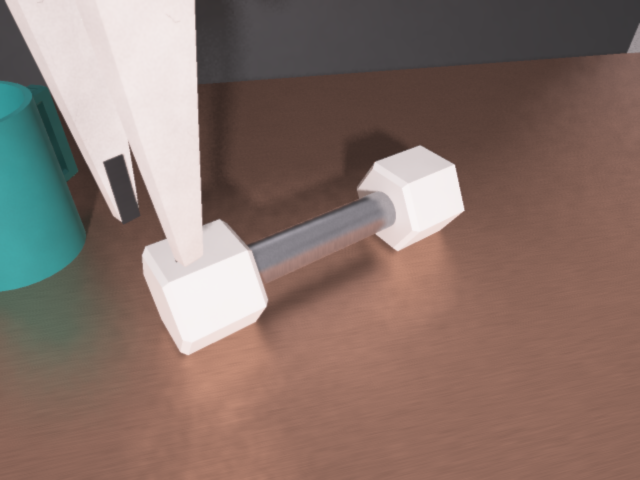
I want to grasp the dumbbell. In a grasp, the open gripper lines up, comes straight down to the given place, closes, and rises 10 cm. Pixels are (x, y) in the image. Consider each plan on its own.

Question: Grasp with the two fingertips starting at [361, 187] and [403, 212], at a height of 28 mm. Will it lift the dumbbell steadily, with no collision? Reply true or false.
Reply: false

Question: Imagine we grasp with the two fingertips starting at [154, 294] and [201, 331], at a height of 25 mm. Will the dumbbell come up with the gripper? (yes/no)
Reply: no
